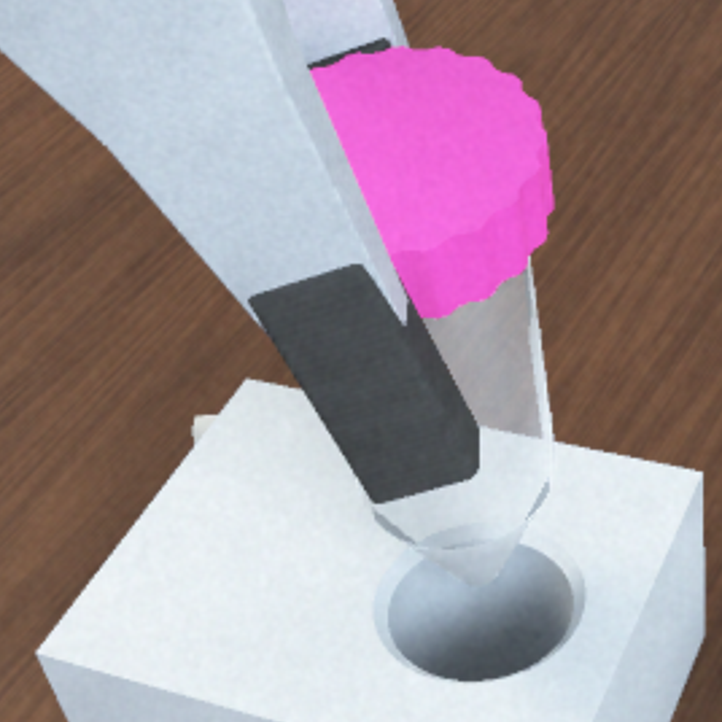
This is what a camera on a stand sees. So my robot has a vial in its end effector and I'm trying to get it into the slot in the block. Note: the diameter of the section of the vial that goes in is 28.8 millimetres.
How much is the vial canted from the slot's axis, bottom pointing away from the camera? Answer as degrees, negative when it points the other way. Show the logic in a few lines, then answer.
Bottom at (477, 567)
50 mm back along its center line: (433, 355)
If it were straight, that would be at (437, 317)
The difference has a component of 34.2 px nearer to the camera
At about 4.66 px/mm, that's 34.2 / 4.66 = 7.3 mm
Its tail end leans asin(7.3 / 50) = 8° that way, so its bottom points further from the camera
Final answer: +8
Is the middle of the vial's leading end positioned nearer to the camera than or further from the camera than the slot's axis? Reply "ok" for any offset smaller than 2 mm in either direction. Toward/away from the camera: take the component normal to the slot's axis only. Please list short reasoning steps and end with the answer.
Bottom at (477, 567), slot at (479, 599)
Gap along the axis ≈ 2.1 mm
Pushed straight in, it lands at (479, 576)
Its miss has a component of 22.4 px further from the camera
Scale that way ≈ 4.72 px/mm
Offset = 22.4 / 4.72 = 4.7 mm
Final answer: Further
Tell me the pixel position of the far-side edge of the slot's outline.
(468, 532)
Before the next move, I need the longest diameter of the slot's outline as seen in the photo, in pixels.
188 px
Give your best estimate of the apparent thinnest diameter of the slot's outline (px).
140 px
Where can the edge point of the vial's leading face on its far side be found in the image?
(474, 548)
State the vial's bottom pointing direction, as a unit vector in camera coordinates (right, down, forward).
[0.09, 0.61, 0.79]
